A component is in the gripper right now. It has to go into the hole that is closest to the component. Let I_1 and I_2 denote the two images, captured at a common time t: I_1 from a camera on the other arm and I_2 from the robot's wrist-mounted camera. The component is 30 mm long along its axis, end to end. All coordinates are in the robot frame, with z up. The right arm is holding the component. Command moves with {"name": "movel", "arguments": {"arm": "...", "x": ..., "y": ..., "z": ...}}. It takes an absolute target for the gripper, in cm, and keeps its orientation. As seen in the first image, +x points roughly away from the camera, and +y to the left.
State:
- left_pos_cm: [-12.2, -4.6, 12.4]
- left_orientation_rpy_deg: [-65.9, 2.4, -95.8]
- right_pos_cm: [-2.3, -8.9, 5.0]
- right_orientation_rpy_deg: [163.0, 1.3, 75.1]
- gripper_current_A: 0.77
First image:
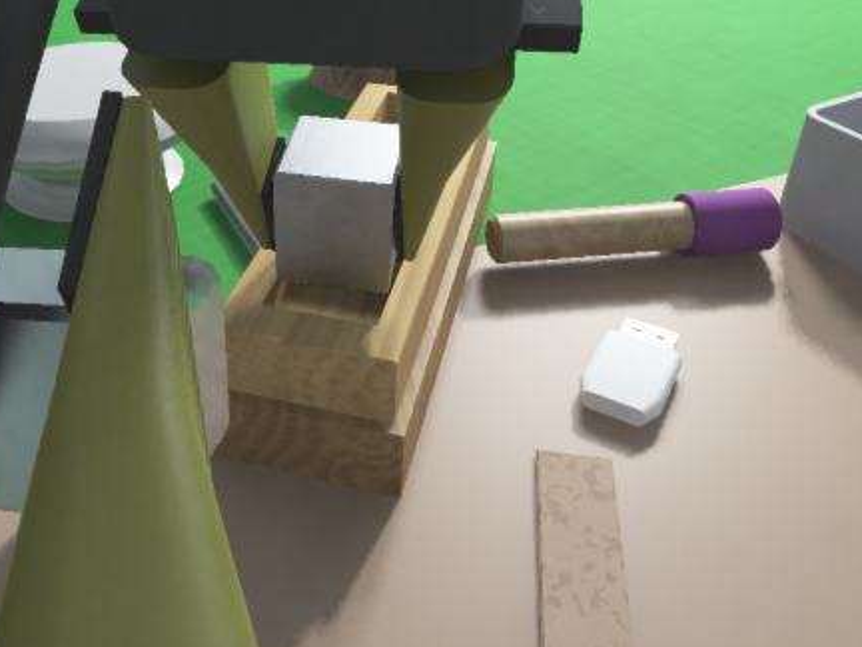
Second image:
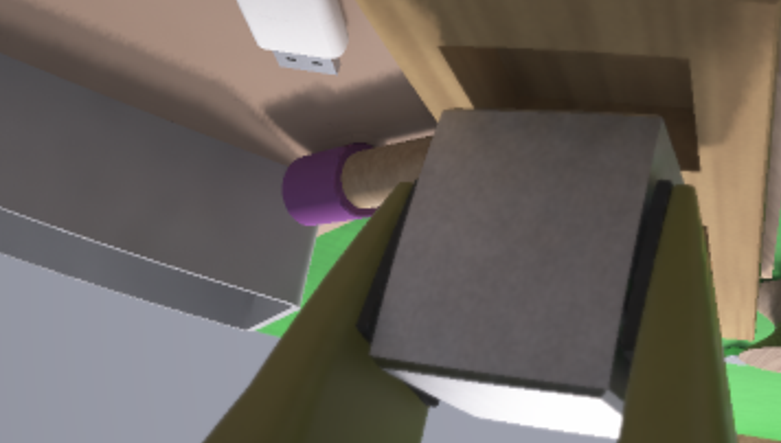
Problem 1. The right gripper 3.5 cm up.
{"name": "movel", "arguments": {"arm": "right", "x": -2.3, "y": -8.9, "z": 8.5}}
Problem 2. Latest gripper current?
0.77 A
